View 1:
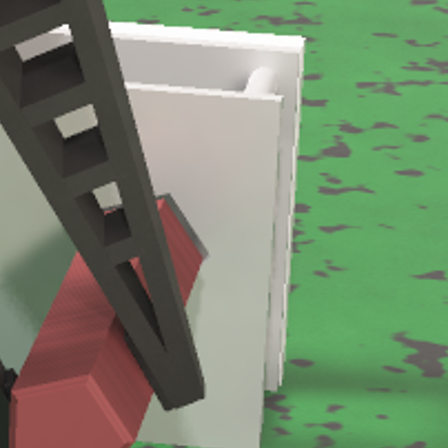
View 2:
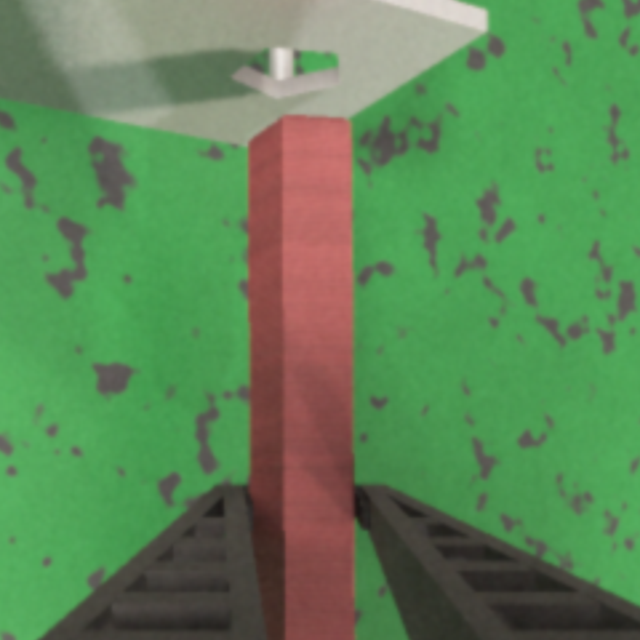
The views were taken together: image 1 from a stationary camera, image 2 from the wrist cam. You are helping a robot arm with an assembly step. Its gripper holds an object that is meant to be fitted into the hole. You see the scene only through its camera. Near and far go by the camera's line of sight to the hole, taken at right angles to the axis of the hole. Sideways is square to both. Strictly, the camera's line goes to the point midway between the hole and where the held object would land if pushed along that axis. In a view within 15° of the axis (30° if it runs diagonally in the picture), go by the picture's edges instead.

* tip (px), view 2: (304, 131)
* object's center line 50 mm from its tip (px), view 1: (101, 349)
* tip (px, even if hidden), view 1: (143, 250)
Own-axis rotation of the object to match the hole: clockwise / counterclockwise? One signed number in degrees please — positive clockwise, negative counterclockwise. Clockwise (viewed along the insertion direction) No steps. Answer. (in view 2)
0
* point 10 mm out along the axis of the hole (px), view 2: (290, 129)
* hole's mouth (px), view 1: (146, 250)
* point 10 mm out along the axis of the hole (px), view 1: (138, 268)
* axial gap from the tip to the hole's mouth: 11 mm
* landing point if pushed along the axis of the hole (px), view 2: (304, 65)
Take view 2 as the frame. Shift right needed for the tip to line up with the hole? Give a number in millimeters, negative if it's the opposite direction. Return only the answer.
-2
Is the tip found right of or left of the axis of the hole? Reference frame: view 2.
right
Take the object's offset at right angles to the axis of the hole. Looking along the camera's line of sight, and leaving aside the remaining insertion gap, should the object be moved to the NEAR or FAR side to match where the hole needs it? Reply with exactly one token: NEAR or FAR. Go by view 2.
FAR
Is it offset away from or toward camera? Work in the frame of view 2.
Toward
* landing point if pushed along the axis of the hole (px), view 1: (152, 230)
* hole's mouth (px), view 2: (289, 73)
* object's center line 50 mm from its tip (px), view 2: (306, 421)
